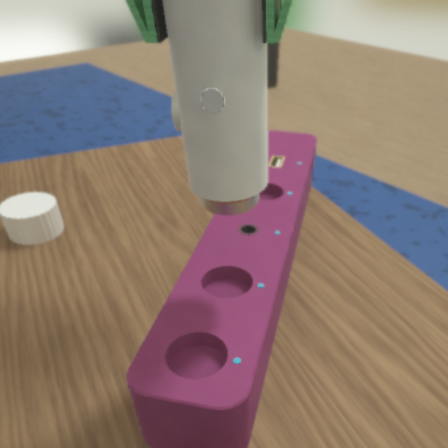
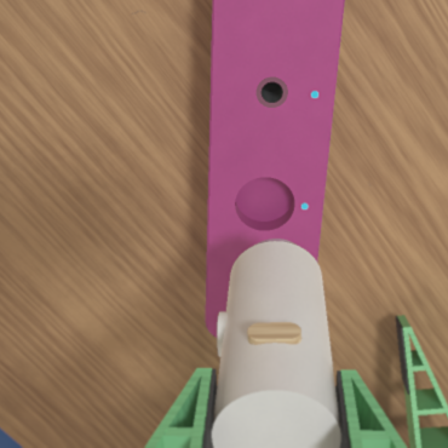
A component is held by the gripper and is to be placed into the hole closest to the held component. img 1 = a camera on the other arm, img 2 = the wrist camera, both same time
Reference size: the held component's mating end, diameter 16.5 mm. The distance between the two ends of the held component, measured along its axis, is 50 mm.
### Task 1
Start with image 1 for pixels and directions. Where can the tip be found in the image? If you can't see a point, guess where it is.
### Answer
[230, 200]
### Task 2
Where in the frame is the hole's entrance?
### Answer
[227, 281]
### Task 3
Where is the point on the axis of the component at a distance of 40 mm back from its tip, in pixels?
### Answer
[217, 34]
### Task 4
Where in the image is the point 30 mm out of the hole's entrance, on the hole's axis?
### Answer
[225, 198]
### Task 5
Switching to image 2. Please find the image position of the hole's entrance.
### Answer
[265, 204]
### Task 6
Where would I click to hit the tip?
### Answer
[276, 266]
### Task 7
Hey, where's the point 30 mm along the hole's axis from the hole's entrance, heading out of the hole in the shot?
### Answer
[268, 260]
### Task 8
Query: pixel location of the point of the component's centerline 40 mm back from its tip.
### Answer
[276, 393]
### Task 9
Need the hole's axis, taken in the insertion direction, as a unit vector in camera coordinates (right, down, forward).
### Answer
[-0.01, -0.38, 0.93]
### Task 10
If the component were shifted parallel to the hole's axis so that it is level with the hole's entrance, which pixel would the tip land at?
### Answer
[270, 209]
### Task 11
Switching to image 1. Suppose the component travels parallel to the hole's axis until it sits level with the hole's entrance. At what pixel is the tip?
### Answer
[231, 284]
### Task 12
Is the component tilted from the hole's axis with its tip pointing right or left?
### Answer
Right
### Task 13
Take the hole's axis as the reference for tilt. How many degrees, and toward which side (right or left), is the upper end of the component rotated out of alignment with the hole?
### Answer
3.1° to the left
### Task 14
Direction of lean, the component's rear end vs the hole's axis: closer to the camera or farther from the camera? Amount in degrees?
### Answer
Closer, 1.4 deg
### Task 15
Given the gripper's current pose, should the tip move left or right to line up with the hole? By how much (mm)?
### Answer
Left, 1.4 mm
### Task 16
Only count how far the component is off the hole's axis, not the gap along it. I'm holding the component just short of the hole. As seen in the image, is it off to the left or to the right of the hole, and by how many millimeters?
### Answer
To the right, 1.4 mm
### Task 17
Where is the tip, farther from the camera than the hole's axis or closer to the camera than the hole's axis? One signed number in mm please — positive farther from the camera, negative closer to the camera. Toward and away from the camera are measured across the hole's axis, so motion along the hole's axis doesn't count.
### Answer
-1.8
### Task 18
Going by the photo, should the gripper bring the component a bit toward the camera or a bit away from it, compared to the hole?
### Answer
A bit away from the camera, 1.8 mm.
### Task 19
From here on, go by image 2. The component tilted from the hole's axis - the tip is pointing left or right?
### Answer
Right
